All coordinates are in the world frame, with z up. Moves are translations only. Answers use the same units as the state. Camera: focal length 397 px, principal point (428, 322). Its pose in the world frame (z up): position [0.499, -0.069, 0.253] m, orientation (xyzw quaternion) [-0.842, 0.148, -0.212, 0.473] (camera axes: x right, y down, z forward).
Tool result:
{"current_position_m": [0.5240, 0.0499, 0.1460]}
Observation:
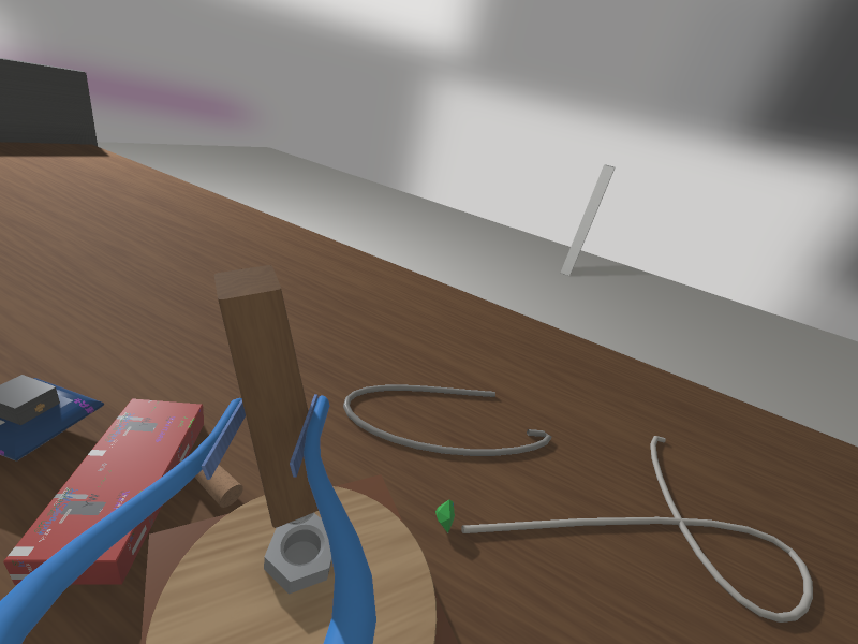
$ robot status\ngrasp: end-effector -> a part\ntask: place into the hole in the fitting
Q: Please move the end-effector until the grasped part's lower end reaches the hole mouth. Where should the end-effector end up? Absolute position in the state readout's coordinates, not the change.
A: [0.5270, 0.0483, 0.1197]
